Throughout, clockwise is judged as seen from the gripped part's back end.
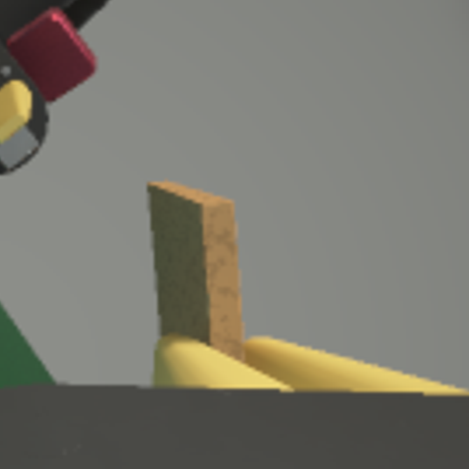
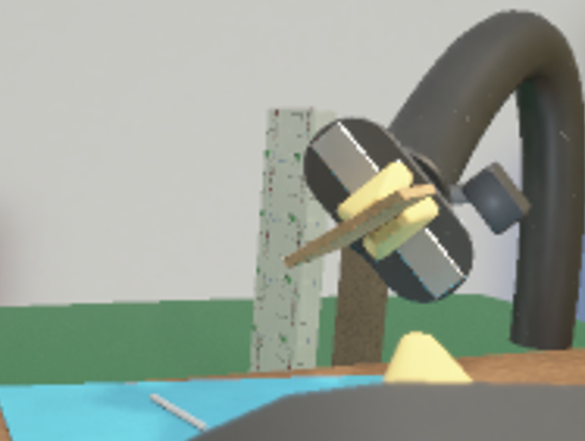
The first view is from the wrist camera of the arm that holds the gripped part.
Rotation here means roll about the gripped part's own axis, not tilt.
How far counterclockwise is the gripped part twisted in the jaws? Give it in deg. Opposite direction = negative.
8
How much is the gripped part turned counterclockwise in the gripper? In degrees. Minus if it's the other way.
8
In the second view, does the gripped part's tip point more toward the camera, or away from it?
toward
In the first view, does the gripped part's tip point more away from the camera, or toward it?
away
